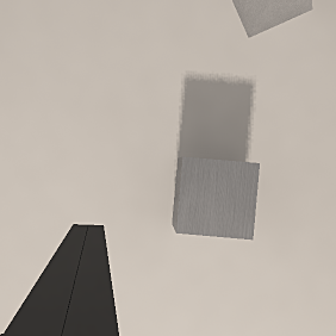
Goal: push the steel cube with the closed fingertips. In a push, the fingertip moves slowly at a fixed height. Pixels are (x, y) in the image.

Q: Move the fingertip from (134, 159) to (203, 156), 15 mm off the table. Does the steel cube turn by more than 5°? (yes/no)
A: yes
